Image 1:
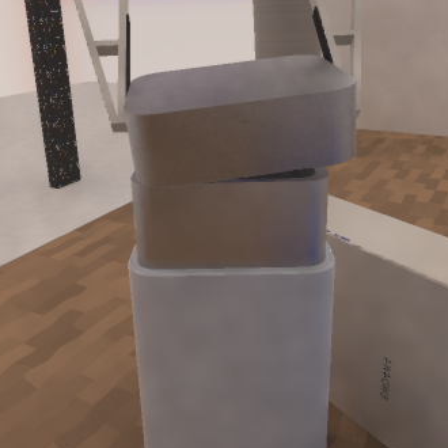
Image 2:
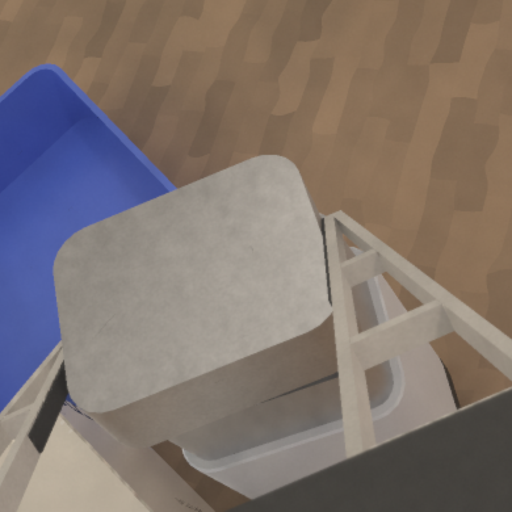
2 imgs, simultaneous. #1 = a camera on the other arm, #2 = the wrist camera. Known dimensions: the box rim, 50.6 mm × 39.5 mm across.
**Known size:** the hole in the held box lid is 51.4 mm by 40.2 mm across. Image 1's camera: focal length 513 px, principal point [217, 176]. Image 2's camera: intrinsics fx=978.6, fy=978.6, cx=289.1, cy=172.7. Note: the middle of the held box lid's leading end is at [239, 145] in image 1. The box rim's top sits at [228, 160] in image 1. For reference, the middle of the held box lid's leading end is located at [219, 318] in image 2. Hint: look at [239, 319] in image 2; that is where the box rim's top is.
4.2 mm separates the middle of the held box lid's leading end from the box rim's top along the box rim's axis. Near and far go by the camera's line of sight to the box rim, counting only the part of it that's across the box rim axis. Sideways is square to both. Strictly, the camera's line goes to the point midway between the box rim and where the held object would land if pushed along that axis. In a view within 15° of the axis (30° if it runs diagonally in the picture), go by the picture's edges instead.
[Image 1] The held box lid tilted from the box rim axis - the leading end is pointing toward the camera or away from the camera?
Away
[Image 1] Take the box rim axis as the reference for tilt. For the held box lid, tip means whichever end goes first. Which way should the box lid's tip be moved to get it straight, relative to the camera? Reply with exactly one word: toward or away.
toward
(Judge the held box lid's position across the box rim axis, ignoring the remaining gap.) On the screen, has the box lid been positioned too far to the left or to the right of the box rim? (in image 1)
It has been positioned too far to the right.
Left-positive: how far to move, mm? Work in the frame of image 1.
3 mm
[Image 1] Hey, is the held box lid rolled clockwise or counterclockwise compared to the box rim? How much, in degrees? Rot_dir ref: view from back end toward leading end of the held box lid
6 deg counterclockwise
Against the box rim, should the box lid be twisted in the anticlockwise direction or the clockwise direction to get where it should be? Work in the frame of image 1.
clockwise
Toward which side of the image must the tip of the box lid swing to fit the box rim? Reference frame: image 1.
Left
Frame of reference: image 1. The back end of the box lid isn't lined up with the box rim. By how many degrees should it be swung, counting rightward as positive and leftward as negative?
+4°
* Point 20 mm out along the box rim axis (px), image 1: [227, 88]
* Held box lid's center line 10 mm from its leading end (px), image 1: [235, 110]
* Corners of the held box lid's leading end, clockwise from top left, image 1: [142, 133], [316, 110], [366, 161], [134, 192]
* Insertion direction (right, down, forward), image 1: [0.03, 0.95, 0.31]
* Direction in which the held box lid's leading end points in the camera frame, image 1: [0.11, 0.91, 0.40]
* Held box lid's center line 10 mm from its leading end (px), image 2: [202, 295]
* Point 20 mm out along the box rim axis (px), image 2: [200, 284]
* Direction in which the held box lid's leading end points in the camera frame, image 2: [0.29, 0.58, 0.76]
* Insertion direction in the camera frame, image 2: [0.35, 0.47, 0.81]
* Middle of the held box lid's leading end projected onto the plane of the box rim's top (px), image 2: [227, 325]
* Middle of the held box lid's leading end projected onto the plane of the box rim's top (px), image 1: [239, 159]
